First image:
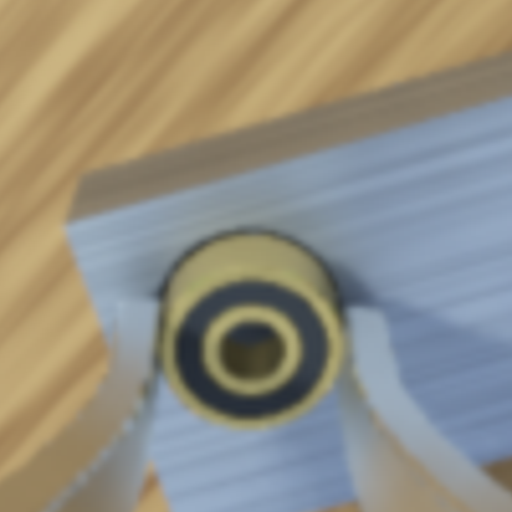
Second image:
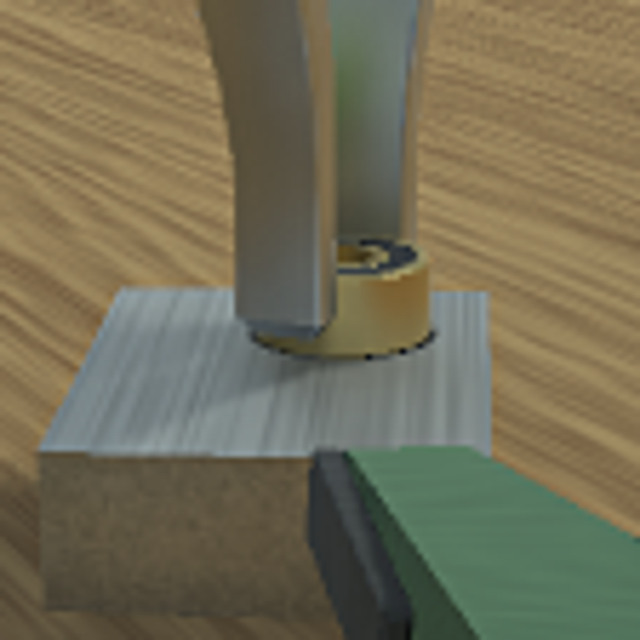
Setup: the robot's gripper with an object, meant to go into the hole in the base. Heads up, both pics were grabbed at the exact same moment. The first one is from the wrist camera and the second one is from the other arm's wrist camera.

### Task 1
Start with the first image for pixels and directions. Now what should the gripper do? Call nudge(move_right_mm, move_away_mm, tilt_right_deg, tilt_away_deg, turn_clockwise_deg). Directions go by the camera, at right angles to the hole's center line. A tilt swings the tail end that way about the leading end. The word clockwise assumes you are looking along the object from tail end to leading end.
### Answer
nudge(-0.1, 0.0, 0, 0, 0)
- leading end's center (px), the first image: x=250, y=315
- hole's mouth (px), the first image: x=249, y=315
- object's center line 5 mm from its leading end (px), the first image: x=251, y=335
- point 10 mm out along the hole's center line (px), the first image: x=250, y=356
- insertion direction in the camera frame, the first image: [-0.07, -0.32, 0.95]
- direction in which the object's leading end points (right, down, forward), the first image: [-0.07, -0.32, 0.95]
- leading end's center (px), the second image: x=342, y=330
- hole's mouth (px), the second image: x=342, y=331
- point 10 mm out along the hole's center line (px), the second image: x=342, y=244
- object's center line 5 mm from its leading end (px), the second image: x=342, y=286
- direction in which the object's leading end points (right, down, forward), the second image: [0.06, 0.96, 0.26]
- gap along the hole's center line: 0.2 mm
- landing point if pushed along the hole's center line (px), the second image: x=342, y=331
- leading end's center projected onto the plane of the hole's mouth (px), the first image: x=250, y=314
